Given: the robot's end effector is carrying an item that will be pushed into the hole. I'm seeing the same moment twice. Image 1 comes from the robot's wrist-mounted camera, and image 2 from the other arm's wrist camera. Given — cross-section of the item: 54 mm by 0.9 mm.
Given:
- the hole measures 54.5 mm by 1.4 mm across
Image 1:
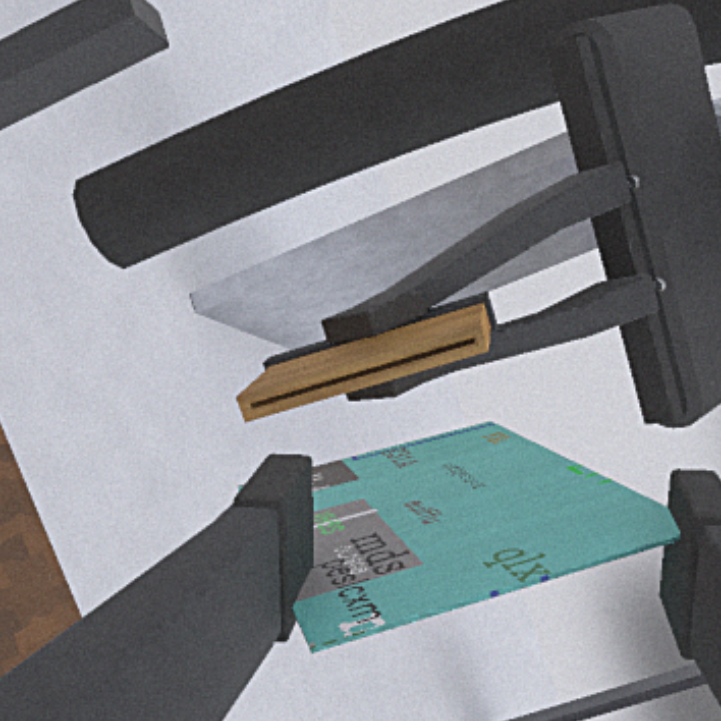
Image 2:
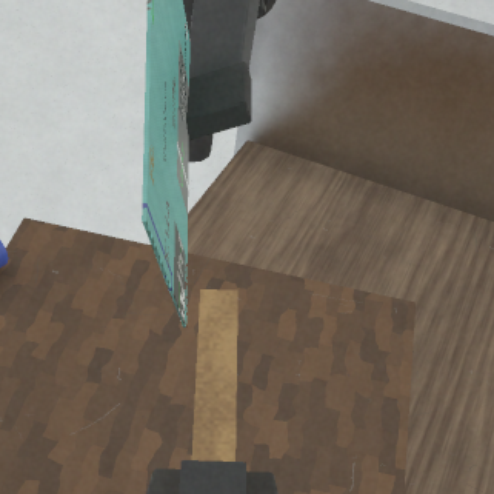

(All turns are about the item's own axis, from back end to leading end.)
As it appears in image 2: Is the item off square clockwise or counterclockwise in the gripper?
Clockwise
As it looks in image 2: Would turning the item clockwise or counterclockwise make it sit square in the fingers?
Counterclockwise
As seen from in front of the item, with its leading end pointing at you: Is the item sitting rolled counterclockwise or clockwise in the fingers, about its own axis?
Clockwise
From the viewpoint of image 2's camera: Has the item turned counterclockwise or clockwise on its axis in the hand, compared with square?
Clockwise
